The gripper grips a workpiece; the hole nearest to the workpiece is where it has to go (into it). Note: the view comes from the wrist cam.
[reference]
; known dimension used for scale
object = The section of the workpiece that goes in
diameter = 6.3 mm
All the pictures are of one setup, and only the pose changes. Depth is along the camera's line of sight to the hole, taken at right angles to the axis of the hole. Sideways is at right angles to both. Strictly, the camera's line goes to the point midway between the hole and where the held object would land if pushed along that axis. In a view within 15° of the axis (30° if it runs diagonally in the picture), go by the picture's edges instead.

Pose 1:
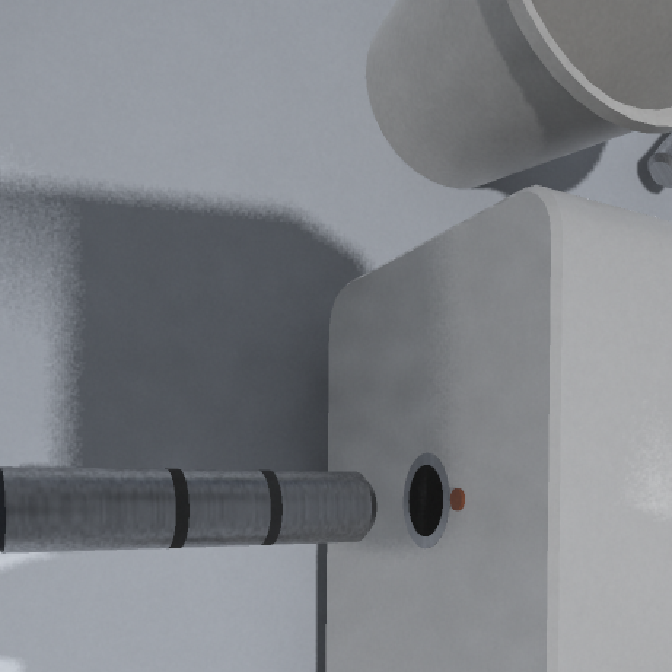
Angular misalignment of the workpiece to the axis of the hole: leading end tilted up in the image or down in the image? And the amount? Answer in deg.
2° up

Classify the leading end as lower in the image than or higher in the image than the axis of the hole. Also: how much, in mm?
1 mm lower

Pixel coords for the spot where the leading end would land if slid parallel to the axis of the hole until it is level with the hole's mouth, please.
(432, 508)

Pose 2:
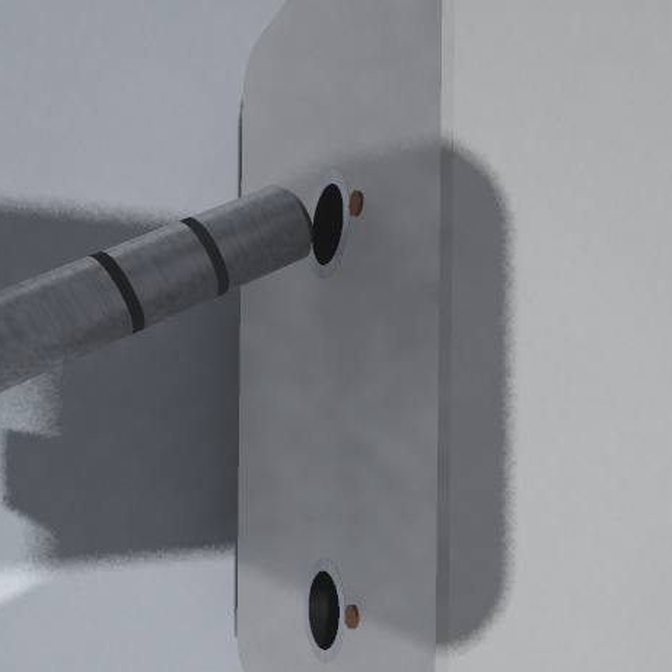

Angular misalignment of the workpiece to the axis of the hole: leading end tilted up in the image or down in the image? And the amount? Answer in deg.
29° up

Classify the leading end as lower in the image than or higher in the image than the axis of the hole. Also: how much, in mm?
0 mm

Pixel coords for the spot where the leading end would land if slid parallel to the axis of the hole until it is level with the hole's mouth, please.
(327, 224)

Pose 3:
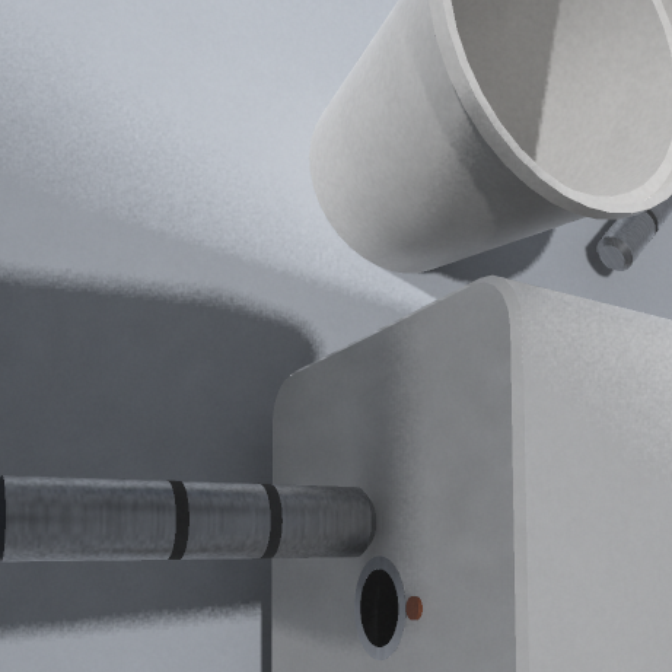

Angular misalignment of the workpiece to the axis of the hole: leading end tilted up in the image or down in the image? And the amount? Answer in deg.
1° up

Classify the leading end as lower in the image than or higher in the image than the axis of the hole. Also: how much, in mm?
8 mm higher

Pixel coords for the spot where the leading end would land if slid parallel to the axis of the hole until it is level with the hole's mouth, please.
(368, 522)
